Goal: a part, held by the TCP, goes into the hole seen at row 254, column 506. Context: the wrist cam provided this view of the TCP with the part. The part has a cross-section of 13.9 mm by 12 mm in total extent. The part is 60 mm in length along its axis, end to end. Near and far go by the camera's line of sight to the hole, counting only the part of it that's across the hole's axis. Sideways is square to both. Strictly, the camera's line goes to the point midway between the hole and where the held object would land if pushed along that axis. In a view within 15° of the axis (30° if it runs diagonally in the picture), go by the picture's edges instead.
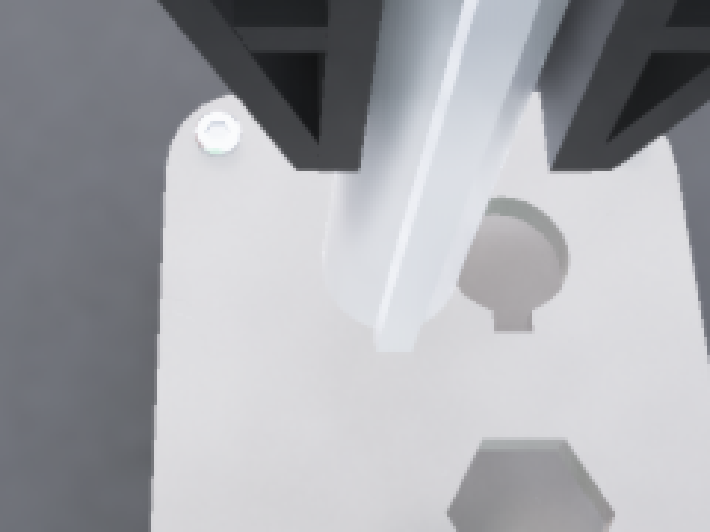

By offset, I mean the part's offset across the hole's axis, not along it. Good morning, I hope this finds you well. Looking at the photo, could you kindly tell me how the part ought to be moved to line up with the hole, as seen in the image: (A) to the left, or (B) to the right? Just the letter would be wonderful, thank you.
B
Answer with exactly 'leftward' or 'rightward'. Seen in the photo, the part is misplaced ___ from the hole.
leftward
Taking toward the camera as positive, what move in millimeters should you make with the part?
-13 mm
